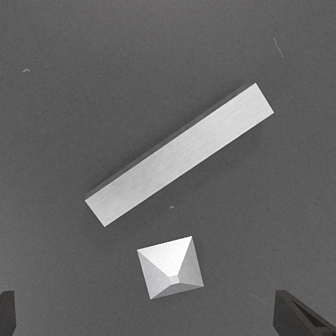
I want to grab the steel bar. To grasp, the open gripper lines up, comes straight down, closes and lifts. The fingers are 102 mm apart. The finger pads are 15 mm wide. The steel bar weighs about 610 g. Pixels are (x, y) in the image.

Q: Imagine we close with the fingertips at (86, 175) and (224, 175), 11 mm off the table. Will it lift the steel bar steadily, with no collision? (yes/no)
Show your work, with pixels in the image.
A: Way in: clear.
The fingers overlap it by 12 mm from their tips.
Width at the pads: 46 mm
Once gripped, the pads press on it about 20° from head-on.
Weight: about 610 g
Center of mass: (174, 155), 26 mm horizontally from the middle of where it's gripped
That's more twist than the pads can resist.
Answer: no
